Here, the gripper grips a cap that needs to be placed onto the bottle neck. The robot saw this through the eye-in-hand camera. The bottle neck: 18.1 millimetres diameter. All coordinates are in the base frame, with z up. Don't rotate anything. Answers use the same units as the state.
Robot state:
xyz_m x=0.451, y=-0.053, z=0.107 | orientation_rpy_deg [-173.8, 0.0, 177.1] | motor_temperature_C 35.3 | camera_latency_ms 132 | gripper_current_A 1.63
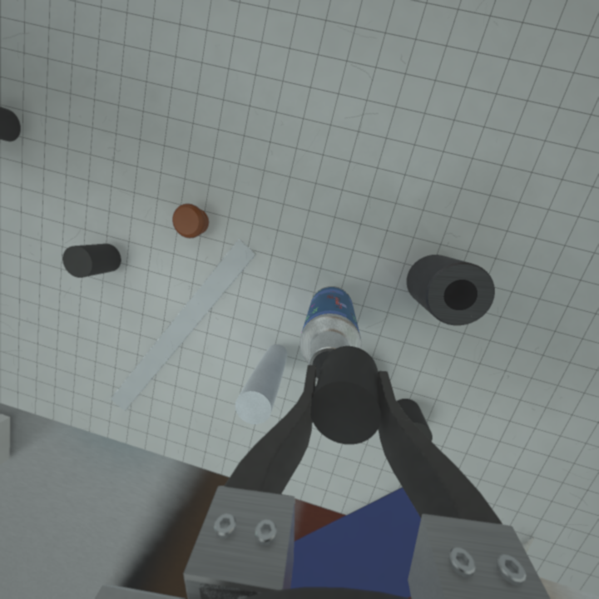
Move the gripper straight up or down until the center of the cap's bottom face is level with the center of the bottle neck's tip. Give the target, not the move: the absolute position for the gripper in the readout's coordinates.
x=0.451, y=-0.053, z=0.105
